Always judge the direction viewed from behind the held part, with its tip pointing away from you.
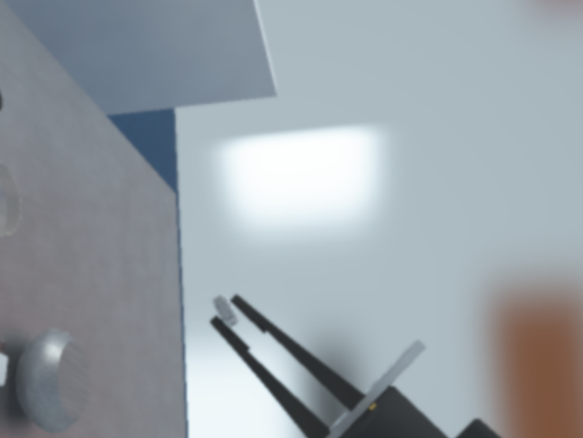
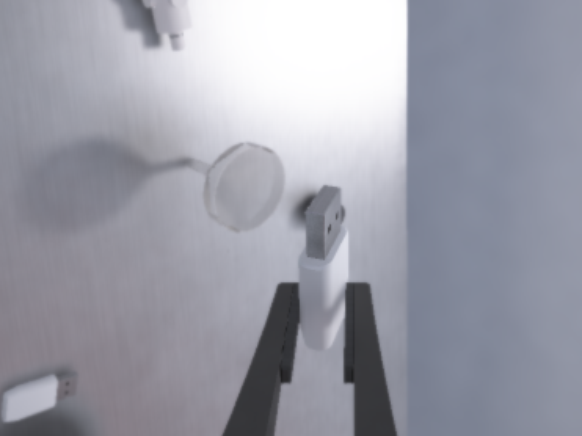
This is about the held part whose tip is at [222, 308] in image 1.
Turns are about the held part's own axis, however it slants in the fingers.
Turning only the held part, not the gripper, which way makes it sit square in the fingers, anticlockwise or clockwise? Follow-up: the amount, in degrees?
16° clockwise

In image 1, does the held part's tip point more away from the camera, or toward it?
toward
